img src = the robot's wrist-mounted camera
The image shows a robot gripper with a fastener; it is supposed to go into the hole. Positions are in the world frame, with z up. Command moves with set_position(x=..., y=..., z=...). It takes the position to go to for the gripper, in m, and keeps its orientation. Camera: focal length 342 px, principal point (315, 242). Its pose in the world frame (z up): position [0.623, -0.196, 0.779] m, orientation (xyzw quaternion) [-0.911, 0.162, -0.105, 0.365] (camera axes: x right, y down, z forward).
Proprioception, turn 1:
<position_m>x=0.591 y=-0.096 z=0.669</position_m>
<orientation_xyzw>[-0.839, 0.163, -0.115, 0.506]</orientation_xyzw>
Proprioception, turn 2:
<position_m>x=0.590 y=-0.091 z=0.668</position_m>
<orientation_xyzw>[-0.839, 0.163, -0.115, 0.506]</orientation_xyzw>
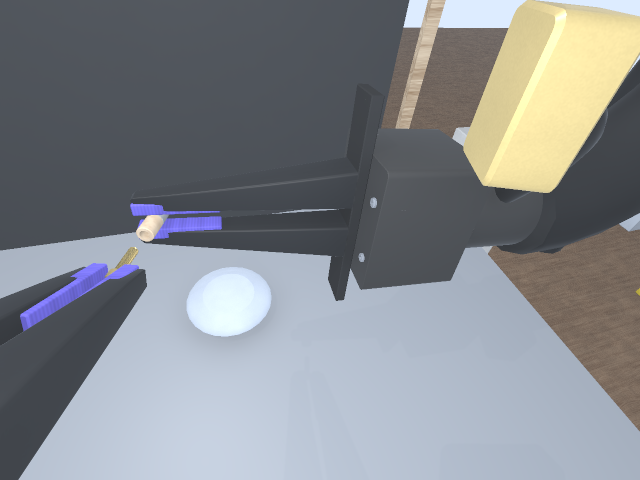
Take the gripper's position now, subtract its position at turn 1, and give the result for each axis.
x=-0.001 y=0.005 z=-0.001

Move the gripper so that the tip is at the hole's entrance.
set_position(x=0.594, y=-0.081, z=0.666)
